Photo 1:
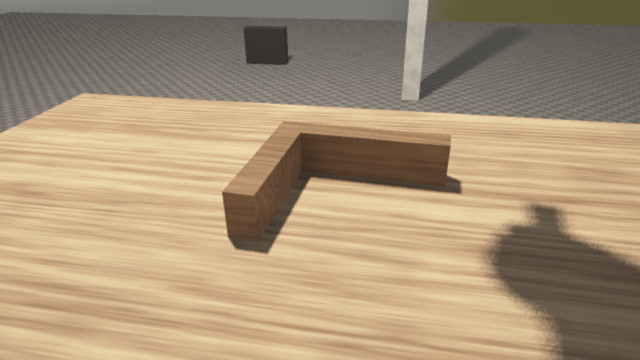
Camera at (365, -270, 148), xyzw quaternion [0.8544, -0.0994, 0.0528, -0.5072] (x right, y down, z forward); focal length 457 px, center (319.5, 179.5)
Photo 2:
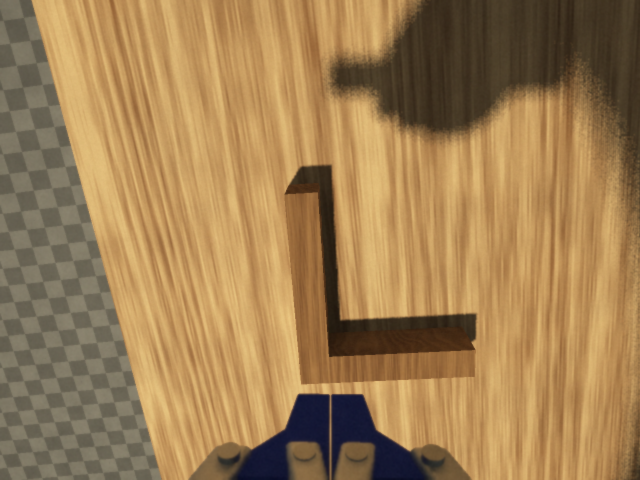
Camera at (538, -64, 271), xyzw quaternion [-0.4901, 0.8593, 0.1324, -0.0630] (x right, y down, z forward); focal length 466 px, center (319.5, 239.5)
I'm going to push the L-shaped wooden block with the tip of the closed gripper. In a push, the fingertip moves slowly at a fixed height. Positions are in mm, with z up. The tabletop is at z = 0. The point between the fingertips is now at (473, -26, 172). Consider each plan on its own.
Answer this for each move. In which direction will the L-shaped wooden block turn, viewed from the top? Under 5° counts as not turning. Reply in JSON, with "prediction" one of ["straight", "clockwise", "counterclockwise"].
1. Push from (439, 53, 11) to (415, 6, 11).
{"prediction": "counterclockwise"}
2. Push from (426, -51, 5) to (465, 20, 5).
{"prediction": "counterclockwise"}
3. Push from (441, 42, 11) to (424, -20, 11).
{"prediction": "straight"}
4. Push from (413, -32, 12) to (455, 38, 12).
{"prediction": "straight"}
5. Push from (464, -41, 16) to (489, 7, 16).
{"prediction": "counterclockwise"}
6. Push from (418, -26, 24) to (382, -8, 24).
{"prediction": "clockwise"}
